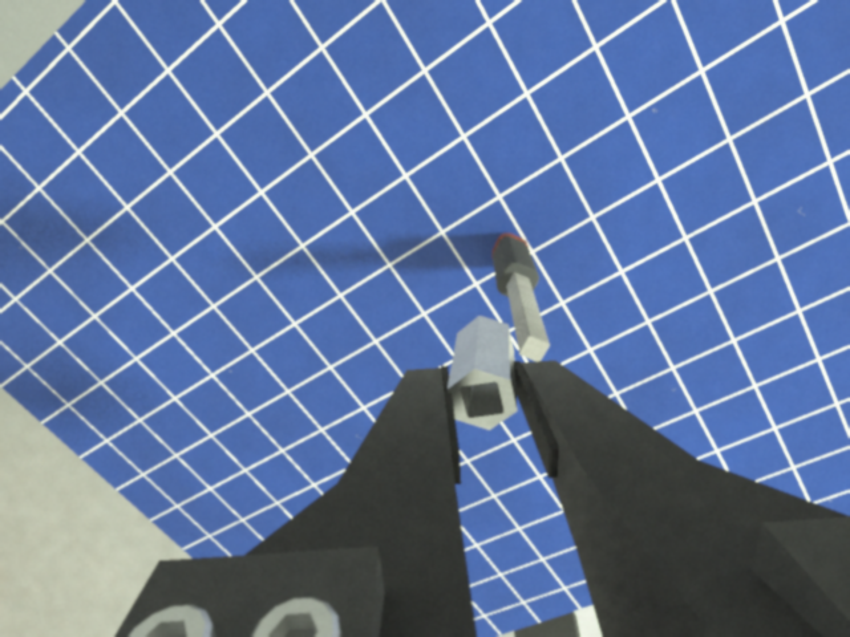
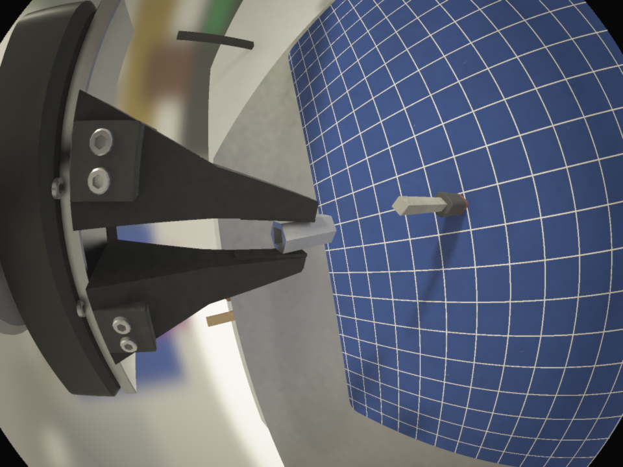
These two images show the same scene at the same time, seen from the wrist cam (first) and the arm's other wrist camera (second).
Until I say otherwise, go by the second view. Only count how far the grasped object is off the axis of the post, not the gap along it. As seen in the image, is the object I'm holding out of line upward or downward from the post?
downward
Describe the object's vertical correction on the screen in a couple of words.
Move it up
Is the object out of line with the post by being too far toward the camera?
No
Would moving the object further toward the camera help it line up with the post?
Yes
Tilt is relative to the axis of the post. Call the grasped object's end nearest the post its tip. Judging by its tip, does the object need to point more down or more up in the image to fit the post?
down
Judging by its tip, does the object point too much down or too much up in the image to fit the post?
up
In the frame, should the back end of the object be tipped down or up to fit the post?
up
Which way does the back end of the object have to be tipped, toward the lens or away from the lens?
Toward the lens
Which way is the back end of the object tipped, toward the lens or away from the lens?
Away from the lens
